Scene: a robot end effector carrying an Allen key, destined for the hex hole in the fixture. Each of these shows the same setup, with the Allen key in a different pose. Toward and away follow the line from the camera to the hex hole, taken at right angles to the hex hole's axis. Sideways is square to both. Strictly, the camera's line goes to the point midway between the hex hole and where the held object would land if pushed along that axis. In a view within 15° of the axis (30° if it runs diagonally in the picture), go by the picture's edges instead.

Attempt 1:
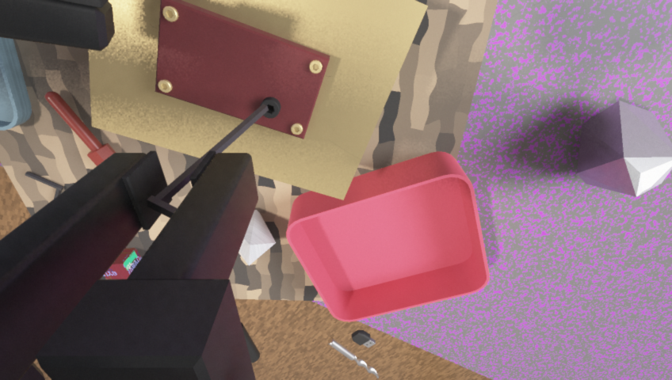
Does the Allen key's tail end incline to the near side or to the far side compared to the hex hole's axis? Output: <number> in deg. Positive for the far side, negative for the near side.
18
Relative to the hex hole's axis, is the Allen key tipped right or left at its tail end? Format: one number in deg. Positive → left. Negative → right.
11
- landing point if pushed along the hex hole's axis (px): [268, 101]
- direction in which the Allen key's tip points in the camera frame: [0.33, -0.61, 0.73]

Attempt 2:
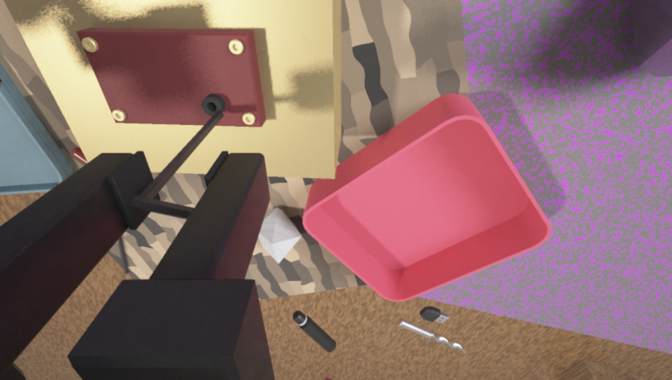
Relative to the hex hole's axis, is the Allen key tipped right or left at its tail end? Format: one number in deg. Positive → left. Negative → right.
-1
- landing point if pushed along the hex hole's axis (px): [220, 114]
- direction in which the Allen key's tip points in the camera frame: [0.05, -0.57, 0.82]

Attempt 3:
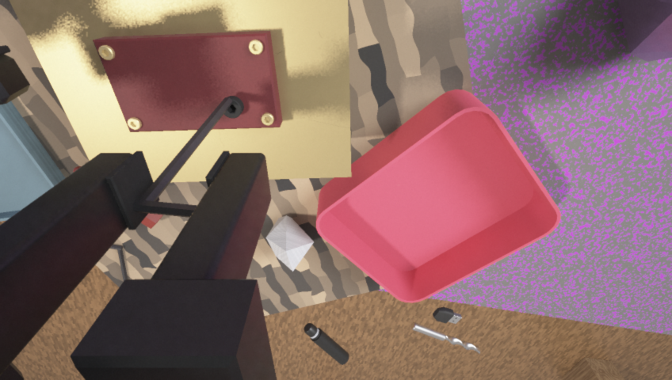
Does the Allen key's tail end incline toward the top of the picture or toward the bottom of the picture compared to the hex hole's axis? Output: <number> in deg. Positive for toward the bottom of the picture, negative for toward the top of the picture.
10
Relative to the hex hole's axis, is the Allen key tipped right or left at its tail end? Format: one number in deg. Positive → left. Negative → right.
8
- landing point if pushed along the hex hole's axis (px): [229, 99]
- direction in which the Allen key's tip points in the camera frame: [0.14, -0.67, 0.73]

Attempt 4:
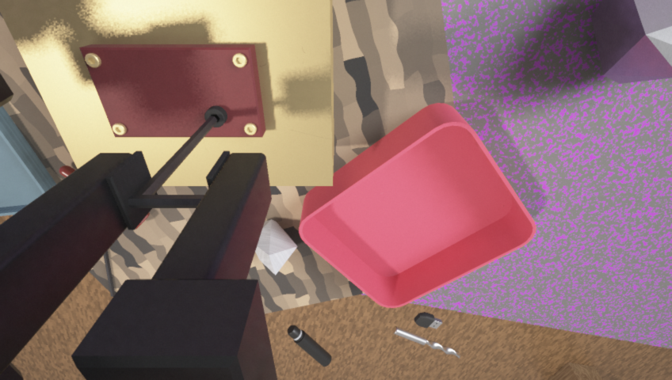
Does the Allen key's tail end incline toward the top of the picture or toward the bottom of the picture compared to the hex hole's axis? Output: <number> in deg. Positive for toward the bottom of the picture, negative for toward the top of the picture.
0
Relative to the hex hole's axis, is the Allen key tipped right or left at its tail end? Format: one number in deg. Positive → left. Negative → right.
0
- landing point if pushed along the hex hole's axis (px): [214, 118]
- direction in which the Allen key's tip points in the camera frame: [0.00, -0.53, 0.85]

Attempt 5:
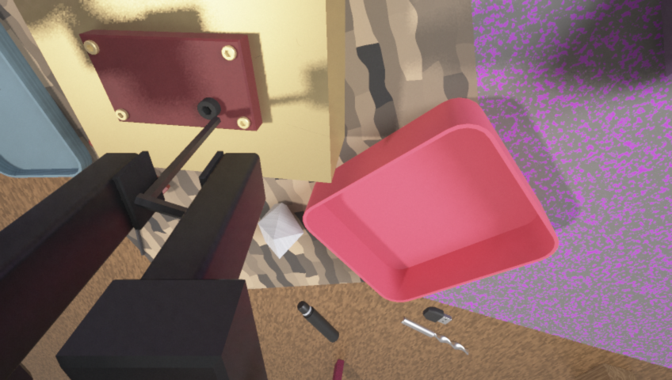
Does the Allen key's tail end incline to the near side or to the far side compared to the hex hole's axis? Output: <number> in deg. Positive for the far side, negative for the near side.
-10
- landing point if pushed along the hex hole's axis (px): [217, 119]
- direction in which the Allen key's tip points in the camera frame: [0.00, -0.53, 0.85]
